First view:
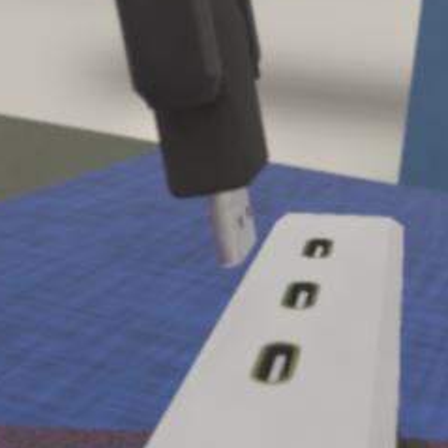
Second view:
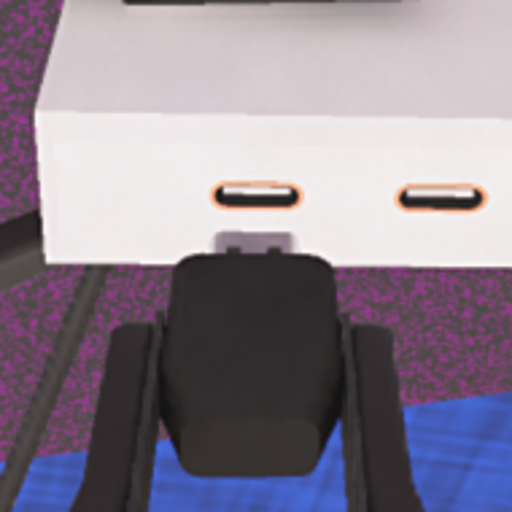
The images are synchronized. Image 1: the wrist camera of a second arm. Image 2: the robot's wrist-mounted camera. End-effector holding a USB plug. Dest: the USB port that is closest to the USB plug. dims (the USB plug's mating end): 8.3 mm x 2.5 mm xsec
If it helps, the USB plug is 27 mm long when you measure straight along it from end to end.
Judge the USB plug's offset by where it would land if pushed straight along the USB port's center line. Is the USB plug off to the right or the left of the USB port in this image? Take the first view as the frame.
The left
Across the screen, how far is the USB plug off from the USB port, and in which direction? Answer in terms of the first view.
3.6 mm to the left
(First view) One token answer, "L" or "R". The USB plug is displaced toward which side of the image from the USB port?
L
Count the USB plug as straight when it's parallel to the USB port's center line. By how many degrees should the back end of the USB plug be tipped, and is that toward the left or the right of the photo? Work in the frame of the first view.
11°, toward the right.
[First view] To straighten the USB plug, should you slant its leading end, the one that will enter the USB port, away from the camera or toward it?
away
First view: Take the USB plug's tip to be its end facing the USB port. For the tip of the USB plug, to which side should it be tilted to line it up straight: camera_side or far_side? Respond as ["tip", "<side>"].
["tip", "far_side"]
